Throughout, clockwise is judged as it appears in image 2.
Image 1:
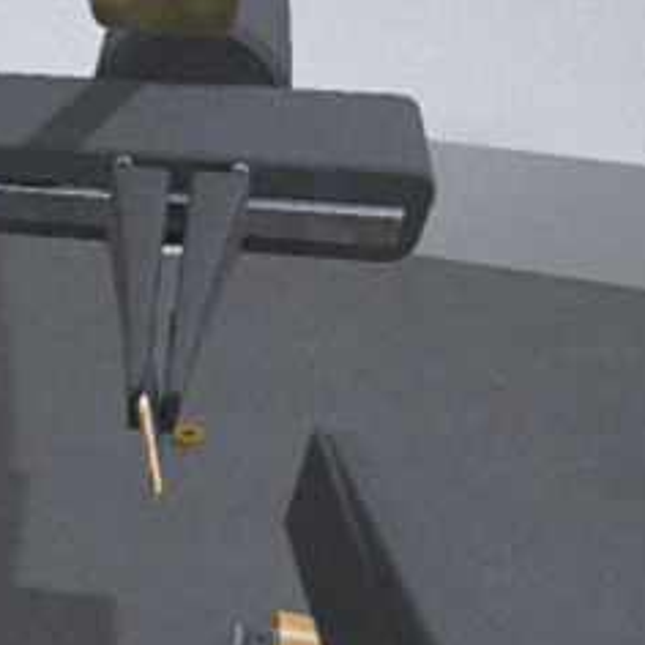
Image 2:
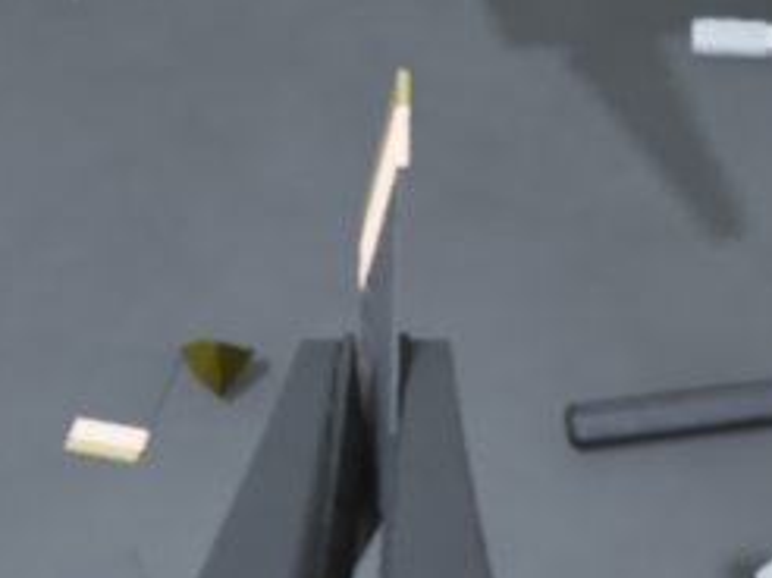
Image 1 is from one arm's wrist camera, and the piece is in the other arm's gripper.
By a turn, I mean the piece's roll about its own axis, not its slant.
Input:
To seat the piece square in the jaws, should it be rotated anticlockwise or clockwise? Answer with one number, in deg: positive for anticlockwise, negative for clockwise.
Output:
+13.9
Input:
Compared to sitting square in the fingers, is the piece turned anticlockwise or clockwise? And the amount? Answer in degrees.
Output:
clockwise, 13.9°
